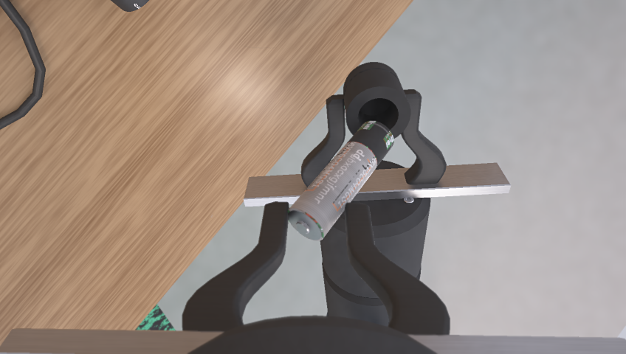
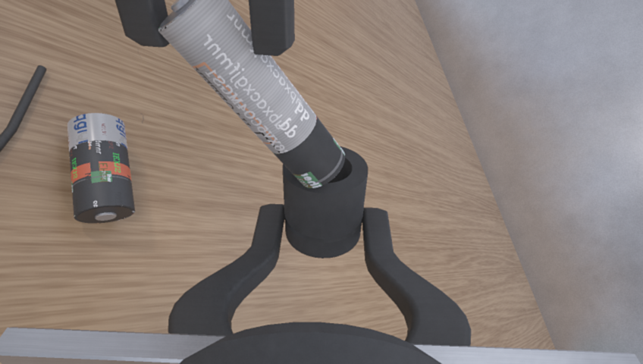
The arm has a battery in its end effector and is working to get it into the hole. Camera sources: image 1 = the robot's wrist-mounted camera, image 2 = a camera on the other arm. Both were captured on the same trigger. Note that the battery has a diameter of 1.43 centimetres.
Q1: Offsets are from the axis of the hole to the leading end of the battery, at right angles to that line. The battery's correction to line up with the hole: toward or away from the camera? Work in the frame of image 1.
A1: Toward
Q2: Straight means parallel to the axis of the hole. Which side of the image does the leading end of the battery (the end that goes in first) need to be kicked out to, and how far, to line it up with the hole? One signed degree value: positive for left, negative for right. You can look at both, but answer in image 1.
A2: 34°
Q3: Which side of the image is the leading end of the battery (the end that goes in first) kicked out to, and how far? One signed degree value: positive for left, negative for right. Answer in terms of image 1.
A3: -34°
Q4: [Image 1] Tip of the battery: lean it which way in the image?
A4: Left
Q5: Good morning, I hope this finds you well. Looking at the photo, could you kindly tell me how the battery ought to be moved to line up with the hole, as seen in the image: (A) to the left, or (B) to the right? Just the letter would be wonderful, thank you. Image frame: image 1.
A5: B
